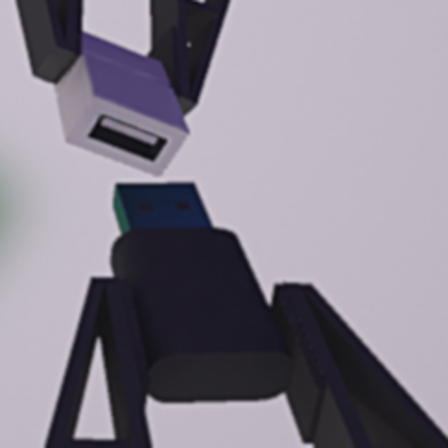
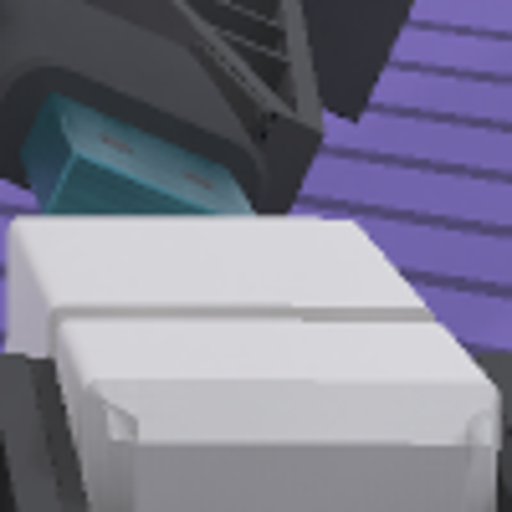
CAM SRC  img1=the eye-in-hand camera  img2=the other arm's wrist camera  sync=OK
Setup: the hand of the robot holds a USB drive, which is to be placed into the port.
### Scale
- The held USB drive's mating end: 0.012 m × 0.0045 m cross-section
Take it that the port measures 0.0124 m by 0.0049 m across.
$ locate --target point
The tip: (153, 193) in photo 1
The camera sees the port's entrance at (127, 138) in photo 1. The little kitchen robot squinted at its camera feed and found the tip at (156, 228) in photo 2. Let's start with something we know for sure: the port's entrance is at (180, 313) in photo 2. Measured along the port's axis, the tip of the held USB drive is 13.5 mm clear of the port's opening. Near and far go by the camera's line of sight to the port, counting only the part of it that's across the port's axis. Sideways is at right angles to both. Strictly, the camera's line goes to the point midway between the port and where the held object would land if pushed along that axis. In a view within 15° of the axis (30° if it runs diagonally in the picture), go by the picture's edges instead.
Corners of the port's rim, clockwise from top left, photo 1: (100, 112), (169, 139), (154, 162), (86, 136)
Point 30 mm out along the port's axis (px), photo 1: (168, 267)
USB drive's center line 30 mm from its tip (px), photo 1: (211, 353)
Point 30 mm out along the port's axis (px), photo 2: (79, 141)
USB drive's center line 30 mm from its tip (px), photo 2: (84, 79)
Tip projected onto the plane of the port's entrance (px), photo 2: (209, 314)
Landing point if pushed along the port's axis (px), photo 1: (136, 141)

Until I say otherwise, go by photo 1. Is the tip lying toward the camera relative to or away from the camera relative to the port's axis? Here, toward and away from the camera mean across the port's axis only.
Away

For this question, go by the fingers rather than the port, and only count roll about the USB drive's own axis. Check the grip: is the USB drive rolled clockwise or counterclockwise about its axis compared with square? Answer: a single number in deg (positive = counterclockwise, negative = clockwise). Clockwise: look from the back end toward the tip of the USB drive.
0

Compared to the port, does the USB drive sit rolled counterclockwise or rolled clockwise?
Counterclockwise

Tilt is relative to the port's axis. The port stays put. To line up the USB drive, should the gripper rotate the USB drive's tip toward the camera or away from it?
Rotate the tip 2° away from the camera.

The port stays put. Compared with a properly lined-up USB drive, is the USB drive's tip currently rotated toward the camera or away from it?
The tip is rotated 2° toward the camera.

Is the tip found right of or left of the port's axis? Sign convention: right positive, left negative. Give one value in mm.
1.1

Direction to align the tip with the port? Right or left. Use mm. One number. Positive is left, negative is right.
1.1

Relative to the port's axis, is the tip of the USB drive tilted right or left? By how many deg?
Left, 1°

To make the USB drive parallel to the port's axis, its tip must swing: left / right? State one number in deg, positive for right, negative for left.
1
